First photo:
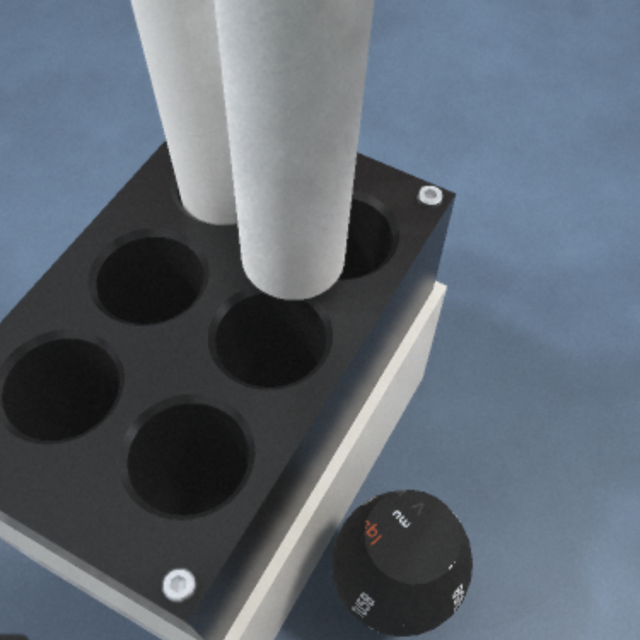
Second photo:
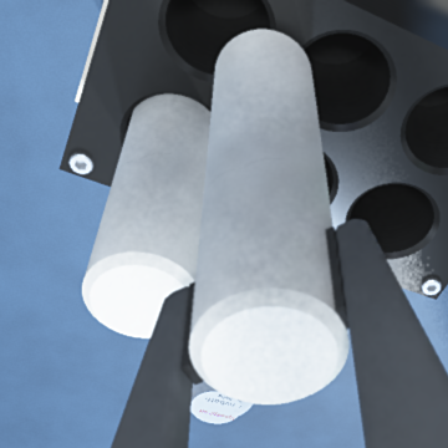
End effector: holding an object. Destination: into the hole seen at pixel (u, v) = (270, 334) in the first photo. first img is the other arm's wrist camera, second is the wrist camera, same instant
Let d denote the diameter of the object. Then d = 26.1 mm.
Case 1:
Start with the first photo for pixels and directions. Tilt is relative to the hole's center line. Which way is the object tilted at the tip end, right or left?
Left
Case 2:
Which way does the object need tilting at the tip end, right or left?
Right
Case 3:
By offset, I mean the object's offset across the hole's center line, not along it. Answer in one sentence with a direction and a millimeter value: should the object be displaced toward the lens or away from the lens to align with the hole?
It should be displaced 21 mm toward the lens.
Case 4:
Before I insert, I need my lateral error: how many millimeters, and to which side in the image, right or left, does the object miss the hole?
7 mm, right
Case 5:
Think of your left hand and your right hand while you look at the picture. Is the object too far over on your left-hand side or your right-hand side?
It's too far over on the right-hand side.
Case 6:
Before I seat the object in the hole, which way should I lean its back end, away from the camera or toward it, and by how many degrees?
Away from the camera, by 2 degrees.
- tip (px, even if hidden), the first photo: (293, 260)
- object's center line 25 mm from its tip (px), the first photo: (293, 194)
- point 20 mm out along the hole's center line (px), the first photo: (264, 286)
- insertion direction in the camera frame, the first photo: [-0.01, 0.44, 0.90]
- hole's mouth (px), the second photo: (341, 83)
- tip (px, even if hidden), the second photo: (263, 74)
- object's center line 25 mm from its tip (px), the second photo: (264, 116)
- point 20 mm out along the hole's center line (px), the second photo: (346, 119)
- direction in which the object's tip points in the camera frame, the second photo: [-0.08, -0.64, 0.76]
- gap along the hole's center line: 2 mm
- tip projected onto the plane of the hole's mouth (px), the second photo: (263, 71)
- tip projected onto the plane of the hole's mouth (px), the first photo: (293, 265)
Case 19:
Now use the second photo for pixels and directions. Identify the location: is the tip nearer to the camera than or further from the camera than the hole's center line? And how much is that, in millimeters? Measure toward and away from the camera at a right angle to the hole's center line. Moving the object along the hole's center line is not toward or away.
nearer, 4 mm
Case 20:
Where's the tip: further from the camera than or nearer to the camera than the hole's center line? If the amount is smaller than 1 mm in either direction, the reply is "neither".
nearer
